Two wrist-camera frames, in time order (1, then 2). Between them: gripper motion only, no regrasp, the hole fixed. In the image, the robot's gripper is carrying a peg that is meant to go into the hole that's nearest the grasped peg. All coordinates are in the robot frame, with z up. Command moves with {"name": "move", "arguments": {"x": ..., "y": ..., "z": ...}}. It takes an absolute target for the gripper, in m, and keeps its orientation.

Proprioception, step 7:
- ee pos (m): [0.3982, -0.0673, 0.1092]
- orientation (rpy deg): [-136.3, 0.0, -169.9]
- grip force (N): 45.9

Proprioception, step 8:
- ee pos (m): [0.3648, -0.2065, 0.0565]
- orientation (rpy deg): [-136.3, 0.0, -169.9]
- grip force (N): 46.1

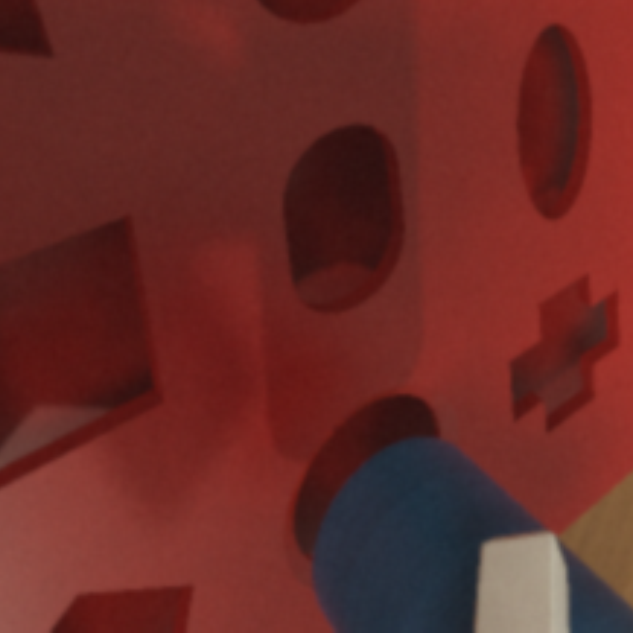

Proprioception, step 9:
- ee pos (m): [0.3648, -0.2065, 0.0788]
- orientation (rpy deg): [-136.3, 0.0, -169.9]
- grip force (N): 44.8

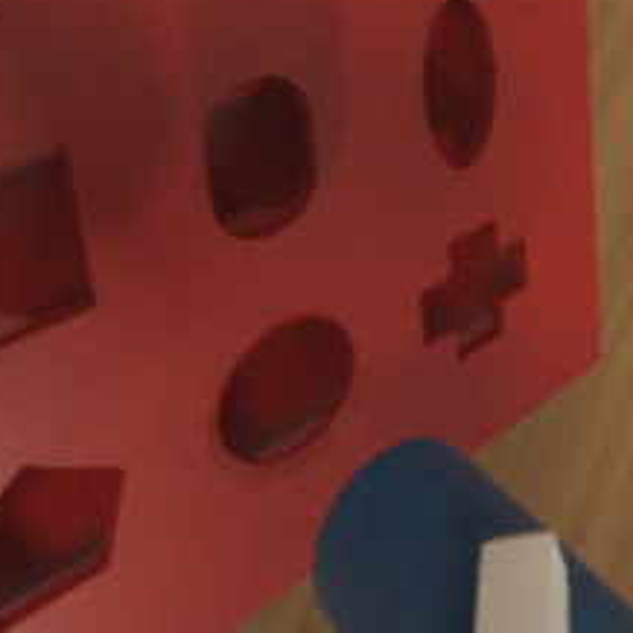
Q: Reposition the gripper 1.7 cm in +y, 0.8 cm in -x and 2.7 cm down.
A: {"name": "move", "arguments": {"x": 0.3568, "y": -0.1895, "z": 0.0518}}
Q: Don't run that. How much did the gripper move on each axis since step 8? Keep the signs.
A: [0.0000, 0.0000, 0.0223]
